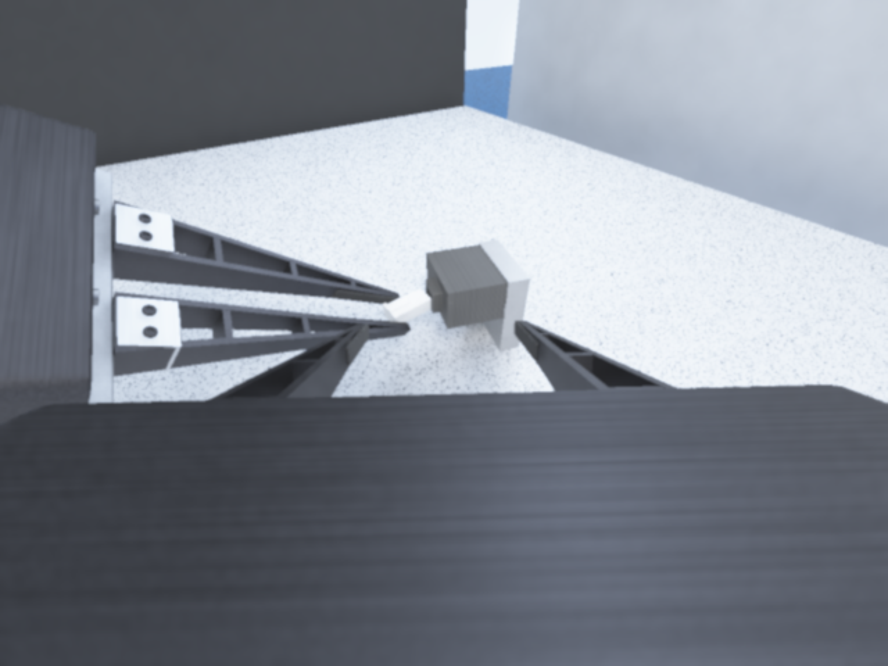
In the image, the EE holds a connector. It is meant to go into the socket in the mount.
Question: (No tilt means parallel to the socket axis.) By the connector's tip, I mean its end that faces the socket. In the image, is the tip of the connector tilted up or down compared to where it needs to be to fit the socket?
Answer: up
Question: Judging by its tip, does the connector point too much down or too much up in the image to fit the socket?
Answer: up
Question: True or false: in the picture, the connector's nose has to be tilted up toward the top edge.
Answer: False
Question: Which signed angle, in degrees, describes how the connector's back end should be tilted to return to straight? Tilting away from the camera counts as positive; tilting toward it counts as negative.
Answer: +14°
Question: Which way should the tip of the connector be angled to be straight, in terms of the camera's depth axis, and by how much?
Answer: Toward the camera, 14°
